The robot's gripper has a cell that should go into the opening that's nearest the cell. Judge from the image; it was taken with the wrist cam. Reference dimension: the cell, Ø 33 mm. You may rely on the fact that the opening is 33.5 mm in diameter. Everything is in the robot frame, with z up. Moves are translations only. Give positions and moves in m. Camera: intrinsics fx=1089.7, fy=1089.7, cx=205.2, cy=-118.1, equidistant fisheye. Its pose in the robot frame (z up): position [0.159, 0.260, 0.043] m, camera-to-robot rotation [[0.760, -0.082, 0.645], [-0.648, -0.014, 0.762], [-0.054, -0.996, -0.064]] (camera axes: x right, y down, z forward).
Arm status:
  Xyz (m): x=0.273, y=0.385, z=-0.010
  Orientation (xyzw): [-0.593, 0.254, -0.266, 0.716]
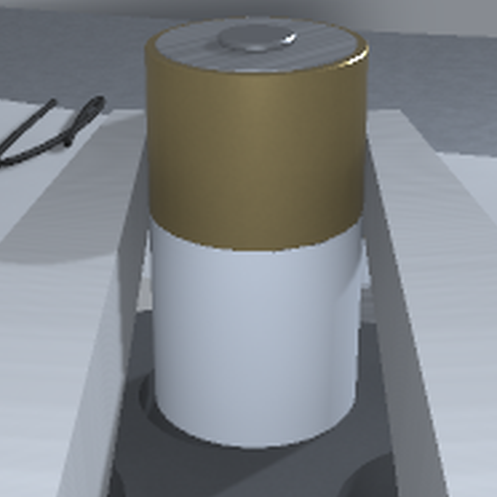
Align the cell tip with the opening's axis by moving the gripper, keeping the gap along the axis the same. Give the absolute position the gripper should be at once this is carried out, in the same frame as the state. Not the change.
x=0.271, y=0.387, z=-0.010
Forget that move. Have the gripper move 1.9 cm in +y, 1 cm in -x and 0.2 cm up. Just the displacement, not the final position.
x=-0.010, y=0.019, z=0.002
